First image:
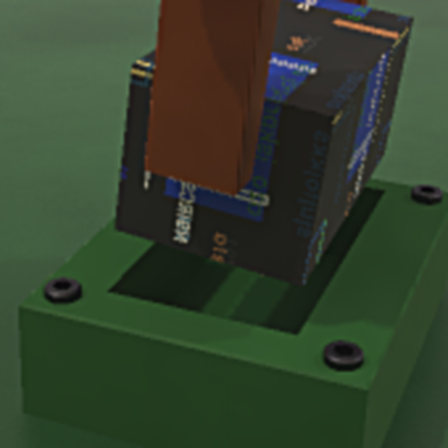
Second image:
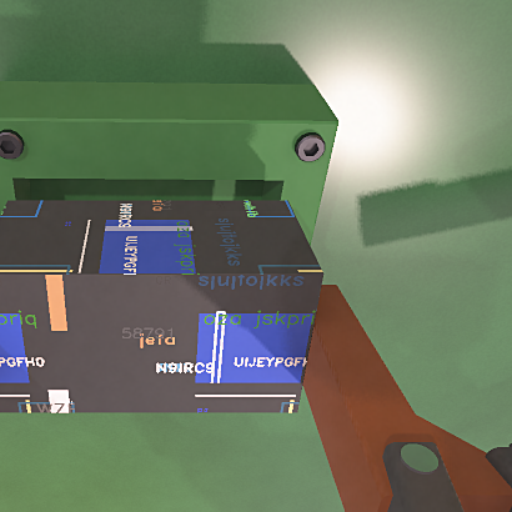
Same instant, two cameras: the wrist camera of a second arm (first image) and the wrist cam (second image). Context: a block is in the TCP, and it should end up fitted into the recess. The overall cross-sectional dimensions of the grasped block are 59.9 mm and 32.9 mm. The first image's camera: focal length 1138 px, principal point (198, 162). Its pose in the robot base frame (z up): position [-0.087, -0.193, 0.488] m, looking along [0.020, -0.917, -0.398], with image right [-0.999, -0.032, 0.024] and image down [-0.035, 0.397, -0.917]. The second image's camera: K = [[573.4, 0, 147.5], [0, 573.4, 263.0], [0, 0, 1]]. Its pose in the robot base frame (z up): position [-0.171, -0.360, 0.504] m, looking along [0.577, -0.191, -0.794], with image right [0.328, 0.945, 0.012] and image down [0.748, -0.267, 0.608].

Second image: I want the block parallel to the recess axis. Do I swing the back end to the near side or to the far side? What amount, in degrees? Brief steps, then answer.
If it were straight, the block would be seen about 38° from end-on
It's seen about 32° from end-on
Its back end leans 38 - 32 = 6° to the near side, so its leading end points to the far side
Final answer: Far side, 6 degrees
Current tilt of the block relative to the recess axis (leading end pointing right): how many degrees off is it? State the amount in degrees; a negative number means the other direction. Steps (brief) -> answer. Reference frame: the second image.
Leading end at (147, 265)
20 mm back along its center line: (147, 318)
If it were straight, that would be at (149, 326)
The difference has a component of 1.0 px left
At about 4.99 px/mm, that's 1.0 / 4.99 = 0.2 mm
Its back end leans asin(0.2 / 20) = 1° that way, so its leading end points right
Final answer: 1
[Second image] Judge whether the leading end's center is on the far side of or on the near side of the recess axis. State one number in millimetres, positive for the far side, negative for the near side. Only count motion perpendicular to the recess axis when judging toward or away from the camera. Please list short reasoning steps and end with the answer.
The second image: leading end at (147, 265), recess at (147, 241)
The first image: leading end at (262, 188), recess at (259, 236)
Let g be the gap along the axis, d the offset away from the second image's camera, and s the offset to the right in the second image
s ≈ -0.1 mm
In the second image it looks 5.6 mm out along the axis: 0.58 g + 0.82 d = 5.6
In the first image it looks 8.7 mm out along the axis: 0.89 g + 0.12 d - 0.44 s = 8.7
Solving: g = 9.7 mm, d = -0.1 mm
Final answer: -0.1
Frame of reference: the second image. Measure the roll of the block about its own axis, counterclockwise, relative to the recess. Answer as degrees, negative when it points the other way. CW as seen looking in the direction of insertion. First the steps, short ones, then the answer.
Across its leading end, its midline runs from (17, 265) to (278, 265)
Matched to the recess, that would run from (16, 263) to (278, 267)
So it's rolled about 1° counterclockwise
Final answer: 1
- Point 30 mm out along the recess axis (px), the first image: (267, 86)
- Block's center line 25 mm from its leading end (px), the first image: (283, 62)
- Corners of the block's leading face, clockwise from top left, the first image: (113, 229), (233, 115), (384, 155), (302, 287)
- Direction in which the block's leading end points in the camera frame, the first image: [-0.13, 0.90, 0.42]
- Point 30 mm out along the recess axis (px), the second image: (149, 327)
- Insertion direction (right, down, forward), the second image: [-0.01, -0.61, 0.79]
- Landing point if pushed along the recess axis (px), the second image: (147, 240)
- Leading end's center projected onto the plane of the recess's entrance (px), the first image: (260, 236)
